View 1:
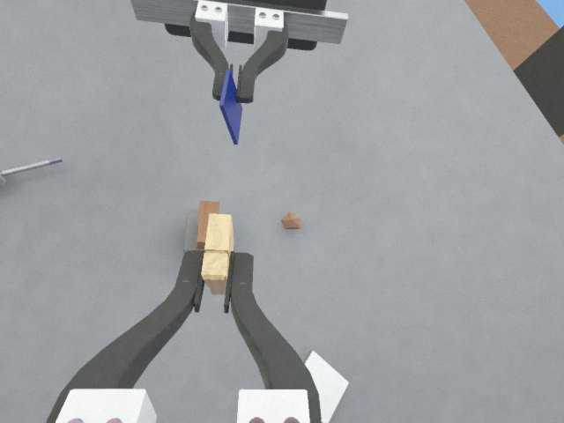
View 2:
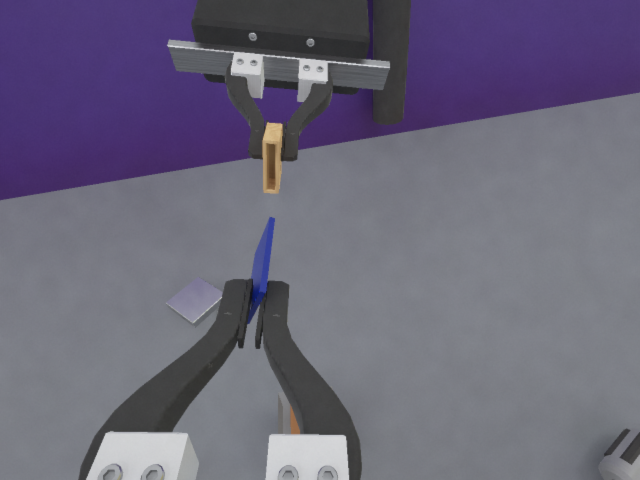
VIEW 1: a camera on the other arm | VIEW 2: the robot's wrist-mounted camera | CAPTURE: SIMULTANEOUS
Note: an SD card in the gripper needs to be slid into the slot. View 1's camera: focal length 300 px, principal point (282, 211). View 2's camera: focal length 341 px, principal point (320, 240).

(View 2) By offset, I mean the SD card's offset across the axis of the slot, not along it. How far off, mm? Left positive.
-2.3 mm

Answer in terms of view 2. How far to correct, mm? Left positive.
2.3 mm

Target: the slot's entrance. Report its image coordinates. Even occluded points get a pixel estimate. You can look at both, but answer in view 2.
(271, 168)

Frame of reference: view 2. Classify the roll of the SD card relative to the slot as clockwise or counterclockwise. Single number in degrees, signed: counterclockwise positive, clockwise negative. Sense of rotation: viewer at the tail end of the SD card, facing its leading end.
-16

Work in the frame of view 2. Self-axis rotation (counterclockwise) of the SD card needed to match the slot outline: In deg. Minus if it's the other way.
16

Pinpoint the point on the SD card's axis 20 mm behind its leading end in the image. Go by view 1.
(232, 102)

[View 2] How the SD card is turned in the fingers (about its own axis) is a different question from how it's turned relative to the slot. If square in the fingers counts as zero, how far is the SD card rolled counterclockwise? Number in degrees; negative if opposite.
-16

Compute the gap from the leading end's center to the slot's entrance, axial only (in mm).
55.2 mm

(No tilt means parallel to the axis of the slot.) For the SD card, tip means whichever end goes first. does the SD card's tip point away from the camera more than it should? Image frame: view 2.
no

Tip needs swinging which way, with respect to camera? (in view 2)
Away from the camera.

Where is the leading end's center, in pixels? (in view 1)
(229, 126)

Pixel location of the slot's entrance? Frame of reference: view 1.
(222, 229)

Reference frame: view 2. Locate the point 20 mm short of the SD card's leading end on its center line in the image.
(258, 279)

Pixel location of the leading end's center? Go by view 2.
(264, 236)

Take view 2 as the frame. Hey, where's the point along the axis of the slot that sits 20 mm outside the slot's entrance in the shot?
(267, 188)

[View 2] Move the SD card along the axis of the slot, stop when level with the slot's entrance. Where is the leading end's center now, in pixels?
(275, 169)

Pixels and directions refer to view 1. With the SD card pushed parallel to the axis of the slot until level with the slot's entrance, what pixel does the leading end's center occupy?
(217, 229)

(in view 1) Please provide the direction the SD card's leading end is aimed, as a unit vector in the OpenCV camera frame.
[0.00, 0.81, -0.59]

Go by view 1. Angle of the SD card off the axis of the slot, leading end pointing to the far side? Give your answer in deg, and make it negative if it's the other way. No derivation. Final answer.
-10
